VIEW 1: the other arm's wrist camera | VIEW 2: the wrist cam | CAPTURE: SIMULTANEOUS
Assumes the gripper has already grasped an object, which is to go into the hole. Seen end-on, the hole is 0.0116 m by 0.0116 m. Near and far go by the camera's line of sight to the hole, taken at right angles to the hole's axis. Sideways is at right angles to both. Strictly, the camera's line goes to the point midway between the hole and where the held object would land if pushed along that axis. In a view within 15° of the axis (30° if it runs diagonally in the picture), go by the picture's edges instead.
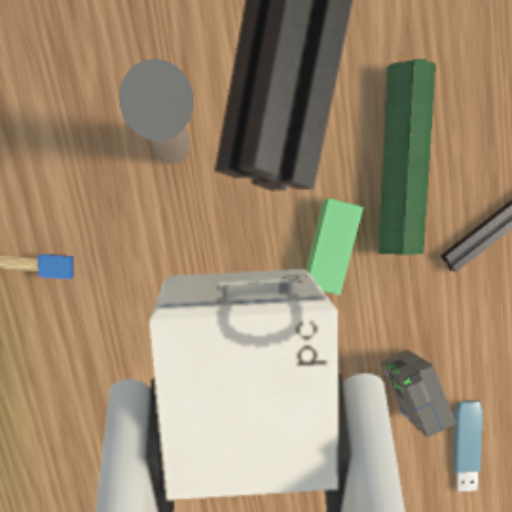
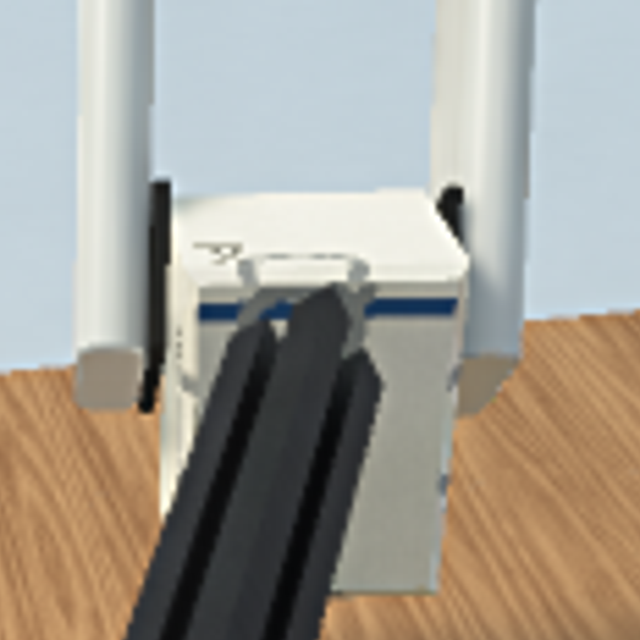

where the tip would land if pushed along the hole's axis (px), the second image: (287,306)

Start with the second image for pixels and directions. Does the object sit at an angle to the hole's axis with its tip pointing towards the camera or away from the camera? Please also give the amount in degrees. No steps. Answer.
6° towards

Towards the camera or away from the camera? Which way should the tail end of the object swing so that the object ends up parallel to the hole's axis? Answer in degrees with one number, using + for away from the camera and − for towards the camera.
-6
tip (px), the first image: (263,179)
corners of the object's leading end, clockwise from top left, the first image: (214,171), (254,167), (314,188), (271,191)
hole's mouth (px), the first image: (258,287)
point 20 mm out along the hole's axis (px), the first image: (253,151)

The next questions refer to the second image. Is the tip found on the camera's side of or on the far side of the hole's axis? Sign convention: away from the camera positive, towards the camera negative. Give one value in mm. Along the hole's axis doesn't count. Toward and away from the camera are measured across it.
-10.7

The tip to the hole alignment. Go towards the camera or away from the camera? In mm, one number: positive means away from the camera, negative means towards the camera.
10.7

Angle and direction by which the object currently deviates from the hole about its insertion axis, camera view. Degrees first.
31° counterclockwise
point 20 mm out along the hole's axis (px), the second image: (312,502)
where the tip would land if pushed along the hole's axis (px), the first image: (268,301)
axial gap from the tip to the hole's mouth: 16.5 mm
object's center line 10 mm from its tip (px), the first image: (278,103)

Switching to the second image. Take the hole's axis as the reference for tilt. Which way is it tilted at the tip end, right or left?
right
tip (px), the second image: (307,358)
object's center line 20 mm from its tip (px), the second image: (270,481)
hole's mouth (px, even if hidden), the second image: (288,430)

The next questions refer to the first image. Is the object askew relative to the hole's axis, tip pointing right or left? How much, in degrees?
14° left
